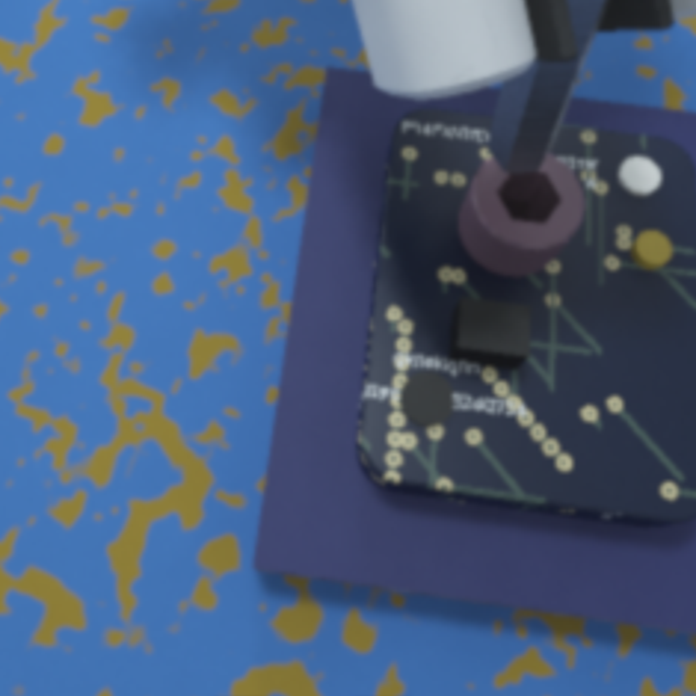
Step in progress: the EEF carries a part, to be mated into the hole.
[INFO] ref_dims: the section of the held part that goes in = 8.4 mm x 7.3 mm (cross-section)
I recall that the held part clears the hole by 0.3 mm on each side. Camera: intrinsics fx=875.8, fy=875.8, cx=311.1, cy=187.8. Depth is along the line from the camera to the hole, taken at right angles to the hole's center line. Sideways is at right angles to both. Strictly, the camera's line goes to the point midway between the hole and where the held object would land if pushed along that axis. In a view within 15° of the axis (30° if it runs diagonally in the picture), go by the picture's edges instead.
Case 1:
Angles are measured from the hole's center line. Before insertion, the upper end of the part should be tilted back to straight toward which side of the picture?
Right

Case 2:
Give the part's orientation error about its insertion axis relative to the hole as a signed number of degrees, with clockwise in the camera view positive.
-7°

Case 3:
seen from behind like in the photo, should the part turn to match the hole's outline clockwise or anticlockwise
clockwise

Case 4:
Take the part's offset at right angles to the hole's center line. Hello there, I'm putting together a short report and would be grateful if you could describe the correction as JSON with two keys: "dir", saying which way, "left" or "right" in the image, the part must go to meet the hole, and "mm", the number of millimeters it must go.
{"dir": "right", "mm": 4.1}

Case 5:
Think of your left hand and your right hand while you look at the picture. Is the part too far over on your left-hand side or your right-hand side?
It's too far over on the left-hand side.
